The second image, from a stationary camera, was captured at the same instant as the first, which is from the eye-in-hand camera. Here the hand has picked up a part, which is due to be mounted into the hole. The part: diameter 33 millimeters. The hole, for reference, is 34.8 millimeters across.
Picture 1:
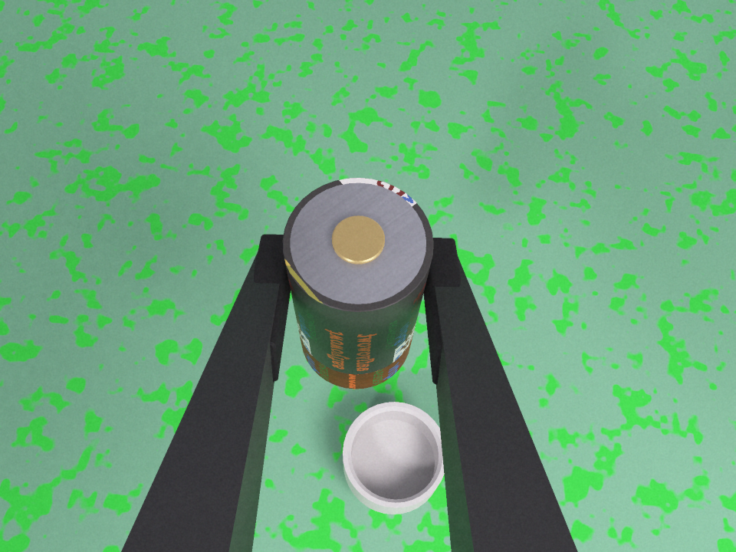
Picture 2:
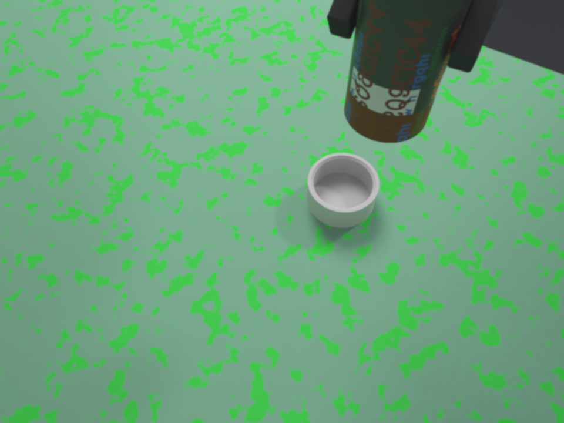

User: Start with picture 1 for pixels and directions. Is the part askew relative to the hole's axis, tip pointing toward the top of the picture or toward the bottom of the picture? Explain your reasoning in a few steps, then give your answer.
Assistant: Tip at (356, 335)
50 mm back along its center line: (357, 262)
If it were straight, that would be at (357, 256)
The difference has a component of 6.6 px toward the bottom of the picture
At about 3.79 px/mm, that's 6.6 / 3.79 = 1.7 mm
Its rear end leans asin(1.7 / 50) = 2° that way, so its tip points toward the top of the picture
=> Up

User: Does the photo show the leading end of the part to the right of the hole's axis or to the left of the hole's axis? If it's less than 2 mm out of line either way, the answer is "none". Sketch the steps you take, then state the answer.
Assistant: Tip at (356, 335), hole at (395, 453)
Gap along the axis ≈ 81.8 mm
Pushed straight in, it lands at (354, 410)
Its miss has a component of 40.2 px to the left
Scale that way ≈ 2.5 px/mm
Offset = 40.2 / 2.5 = 16.1 mm
=> Left

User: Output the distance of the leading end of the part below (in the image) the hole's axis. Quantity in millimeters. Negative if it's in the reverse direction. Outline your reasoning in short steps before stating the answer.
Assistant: Tip at (356, 335), hole at (395, 453)
Gap along the axis ≈ 81.8 mm
Pushed straight in, it lands at (354, 410)
Its miss has a component of 42.5 px toward the top of the picture
Scale that way ≈ 2.49 px/mm
Offset = 42.5 / 2.49 = 17.1 mm
=> -17.1

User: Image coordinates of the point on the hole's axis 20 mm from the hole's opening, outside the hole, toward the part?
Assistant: (398, 441)

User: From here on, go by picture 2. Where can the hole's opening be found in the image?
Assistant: (343, 181)

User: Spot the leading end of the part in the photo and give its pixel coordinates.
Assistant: (385, 112)

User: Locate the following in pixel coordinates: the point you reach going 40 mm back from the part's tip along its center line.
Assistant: (407, 24)

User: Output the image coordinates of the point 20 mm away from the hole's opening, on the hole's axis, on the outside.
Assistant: (346, 160)

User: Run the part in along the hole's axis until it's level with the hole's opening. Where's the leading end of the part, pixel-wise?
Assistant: (360, 214)
